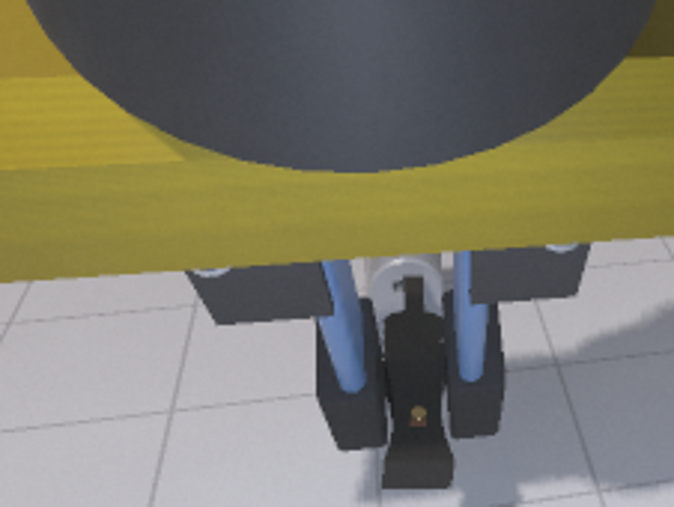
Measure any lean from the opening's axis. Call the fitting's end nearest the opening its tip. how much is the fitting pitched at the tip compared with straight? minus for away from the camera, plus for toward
+5°
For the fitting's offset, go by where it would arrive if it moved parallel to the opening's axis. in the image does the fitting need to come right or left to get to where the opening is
left
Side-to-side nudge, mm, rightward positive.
-2.1 mm
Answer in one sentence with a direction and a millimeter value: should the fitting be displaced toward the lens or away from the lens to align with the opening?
It should be displaced 2.1 mm away from the lens.
